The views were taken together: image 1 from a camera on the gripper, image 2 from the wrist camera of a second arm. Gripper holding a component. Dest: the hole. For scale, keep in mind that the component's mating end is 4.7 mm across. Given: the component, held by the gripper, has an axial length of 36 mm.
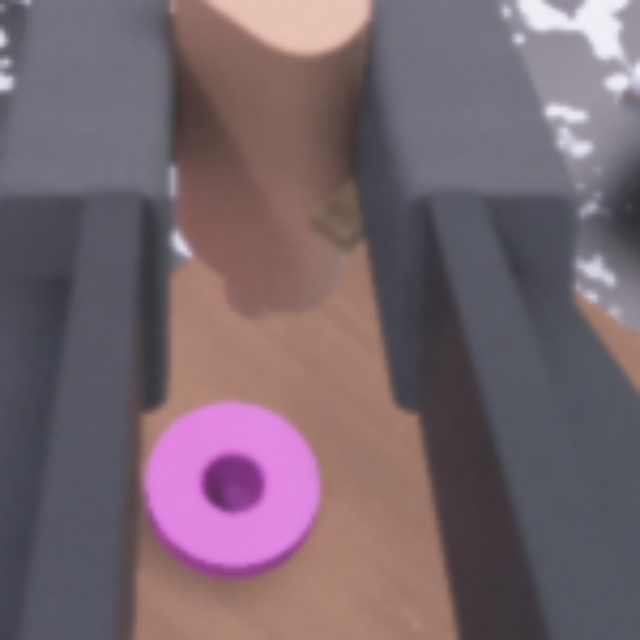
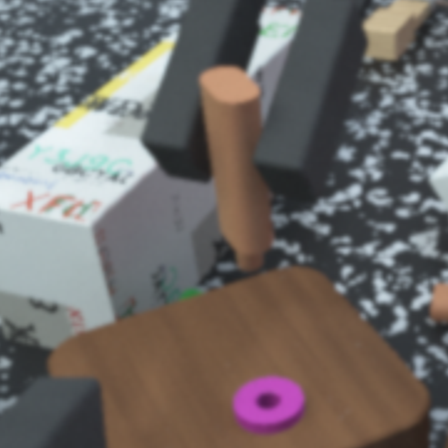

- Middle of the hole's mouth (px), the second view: (268, 399)
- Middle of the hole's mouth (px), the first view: (233, 482)

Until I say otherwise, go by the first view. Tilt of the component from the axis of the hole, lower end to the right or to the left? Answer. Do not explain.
Right

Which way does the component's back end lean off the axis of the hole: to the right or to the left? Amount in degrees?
2.4° left
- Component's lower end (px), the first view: (256, 292)
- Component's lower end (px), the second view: (250, 263)
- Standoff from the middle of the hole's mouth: 34 mm
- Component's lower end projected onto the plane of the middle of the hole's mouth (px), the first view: (233, 484)

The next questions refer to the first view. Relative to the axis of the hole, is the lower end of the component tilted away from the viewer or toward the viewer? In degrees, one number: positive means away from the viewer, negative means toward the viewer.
-1.9

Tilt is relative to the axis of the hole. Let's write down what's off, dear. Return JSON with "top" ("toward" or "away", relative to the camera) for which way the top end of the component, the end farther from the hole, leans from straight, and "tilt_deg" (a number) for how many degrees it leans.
{"top": "away", "tilt_deg": 1.9}
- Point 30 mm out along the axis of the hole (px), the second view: (252, 282)
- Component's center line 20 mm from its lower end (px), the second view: (239, 170)
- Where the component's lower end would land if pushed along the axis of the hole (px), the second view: (268, 399)
